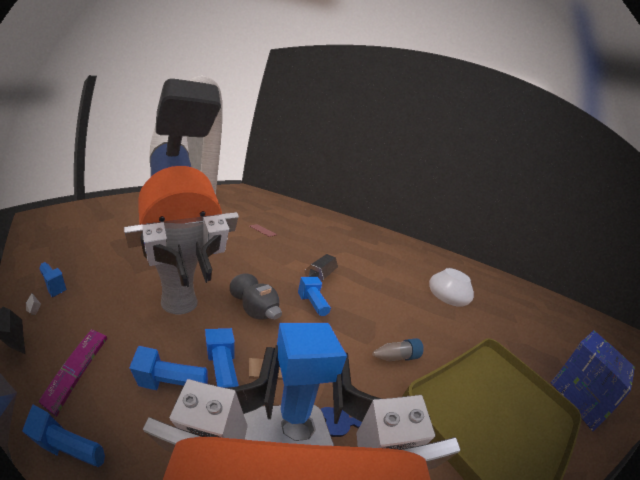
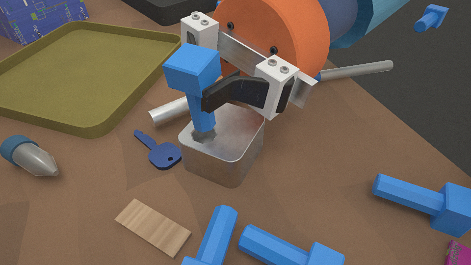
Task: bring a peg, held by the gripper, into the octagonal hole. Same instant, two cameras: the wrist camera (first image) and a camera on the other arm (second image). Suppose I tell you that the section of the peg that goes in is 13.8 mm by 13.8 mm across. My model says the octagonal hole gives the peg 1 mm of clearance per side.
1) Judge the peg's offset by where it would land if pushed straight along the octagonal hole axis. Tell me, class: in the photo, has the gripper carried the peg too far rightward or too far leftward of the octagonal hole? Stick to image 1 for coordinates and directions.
It has carried it too far leftward.
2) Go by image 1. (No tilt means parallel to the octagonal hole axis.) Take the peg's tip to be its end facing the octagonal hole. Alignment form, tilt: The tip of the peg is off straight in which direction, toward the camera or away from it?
The tip is off straight by 6° toward the camera.
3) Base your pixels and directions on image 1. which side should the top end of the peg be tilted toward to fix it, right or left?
right
